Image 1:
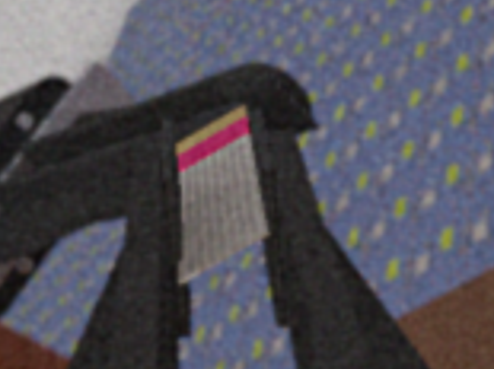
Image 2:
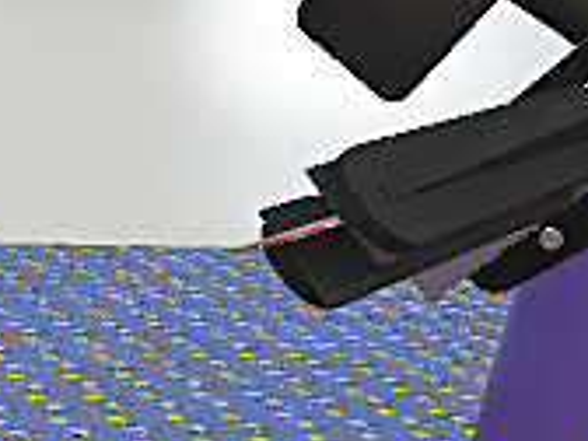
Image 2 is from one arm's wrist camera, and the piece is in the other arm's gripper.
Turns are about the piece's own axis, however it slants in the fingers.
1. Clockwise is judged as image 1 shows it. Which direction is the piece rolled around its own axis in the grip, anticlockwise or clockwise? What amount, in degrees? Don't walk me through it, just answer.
26 degrees anticlockwise
